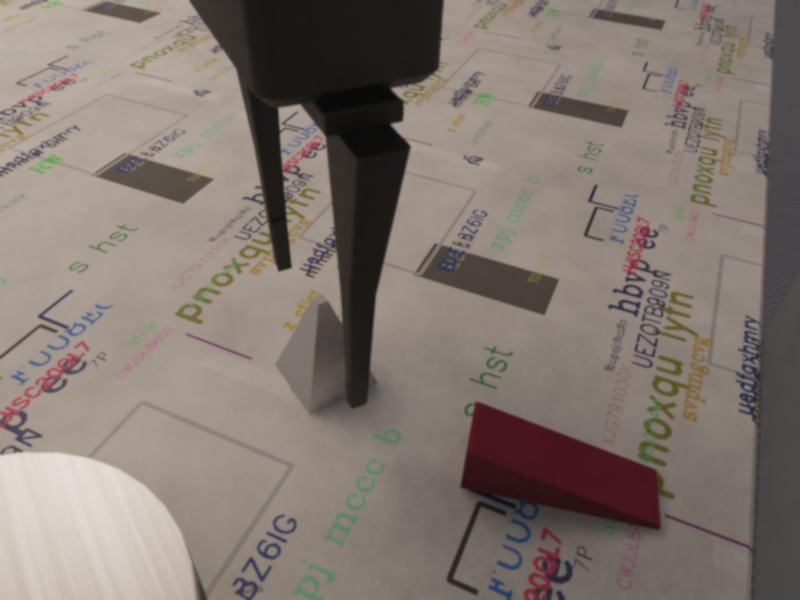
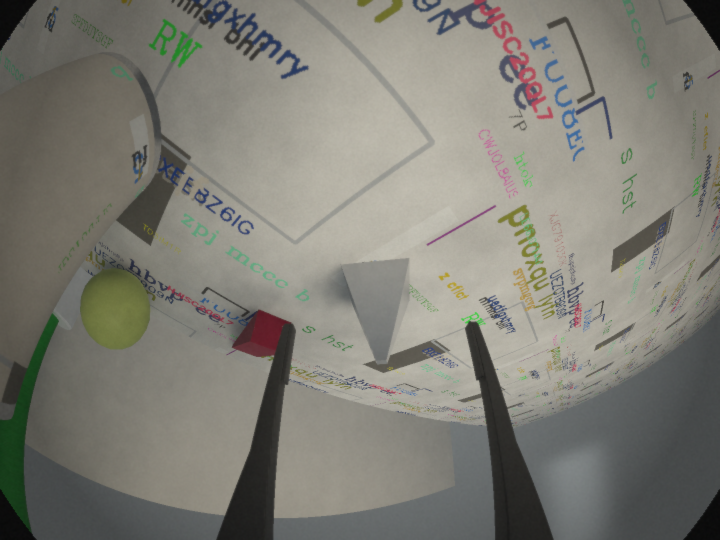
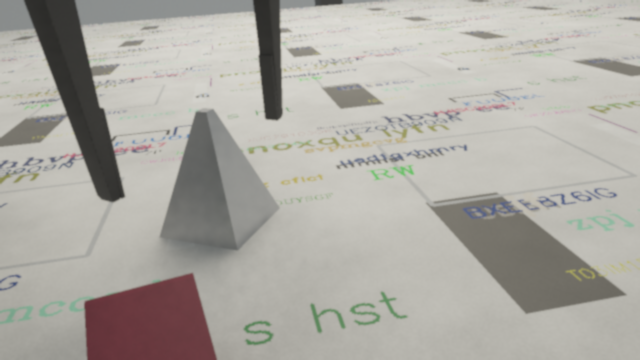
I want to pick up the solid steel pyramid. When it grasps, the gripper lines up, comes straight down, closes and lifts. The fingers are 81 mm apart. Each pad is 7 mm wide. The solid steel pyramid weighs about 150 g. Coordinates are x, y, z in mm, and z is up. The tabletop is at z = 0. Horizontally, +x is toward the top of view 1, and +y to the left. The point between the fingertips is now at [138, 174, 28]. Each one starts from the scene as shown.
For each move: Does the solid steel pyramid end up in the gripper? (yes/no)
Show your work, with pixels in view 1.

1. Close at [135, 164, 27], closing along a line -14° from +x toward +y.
Open fingertips: [305, 412] and [366, 274]
Their height above the table: 27 mm
Way in: clear.
The fingers overlap it by 14 mm from their tips.
They meet a corner or a slope.
That's too steep for friction to hold.
Answer: no

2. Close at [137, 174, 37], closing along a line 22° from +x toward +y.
Open fingertips: [287, 256] and [346, 388]
Their height above the table: 37 mm
Way in: clear.
The fingers overlap it by 7 mm from their tips.
Width at the pads: 9 mm
Once gripped, the pads press on it about 20° from head-on.
Weight: about 150 g
Center of mass: [324, 354], 2 mm horizontally from the middle of where it's gripped
The pads can hold that.
Answer: yes

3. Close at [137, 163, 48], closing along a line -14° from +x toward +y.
Open fingertips: [304, 370] and [368, 235]
Their height above the table: 48 mm
Way in: clear.
Between the pads: nothing. They close 7 mm short of it.
Answer: no

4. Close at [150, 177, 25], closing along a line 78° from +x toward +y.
Open fingertips: [224, 299] and [405, 330]
Their height above the table: 25 mm
Way in: clear.
The fingers overlap it by 11 mm from their tips.
They meet a corner or a slope.
That's too steep for friction to hold.
Answer: no

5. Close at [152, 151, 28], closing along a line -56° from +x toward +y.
Open fingertips: [285, 345] and [447, 276]
Their height above the table: 28 mm
Way in: clear.
The fingers overlap it by 17 mm from their tips.
Width at the pads: 14 mm
Once gripped, the pads press on it about 20° from head-on.
Weight: about 150 g
Center of mass: [324, 354], 0 mm horizontally from the middle of where it's gripped
The pads can hold that.
Answer: yes

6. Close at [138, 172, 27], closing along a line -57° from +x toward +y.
Open fingertips: [228, 369] and [403, 297]
Their height above the table: 27 mm
Way in: clear.
The fingers overlap it by 17 mm from their tips.
Width at the pads: 15 mm
Once gripped, the pads press on it about 20° from head-on.
Weight: about 150 g
Center of mass: [324, 354], 0 mm horizontally from the middle of where it's gripped
The pads can hold that.
Answer: yes

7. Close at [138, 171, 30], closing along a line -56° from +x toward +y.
Open fingertips: [230, 366] and [405, 291]
Their height above the table: 30 mm
Way in: clear.
The fingers overlap it by 15 mm from their tips.
Width at the pads: 13 mm
Once gripped, the pads press on it about 20° from head-on.
Weight: about 150 g
Center of mass: [324, 354], 1 mm horizontally from the middle of where it's gripped
The pads can hold that.
Answer: yes

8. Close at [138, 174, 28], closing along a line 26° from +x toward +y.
Open fingertips: [285, 270] and [354, 398]
Their height above the table: 28 mm
Way in: clear.
The fingers overlap it by 16 mm from their tips.
Width at the pads: 15 mm
Once gripped, the pads press on it about 20° from head-on.
Weight: about 150 g
Center of mass: [324, 354], 3 mm horizontally from the middle of where it's gripped
The pads can hold that.
Answer: yes
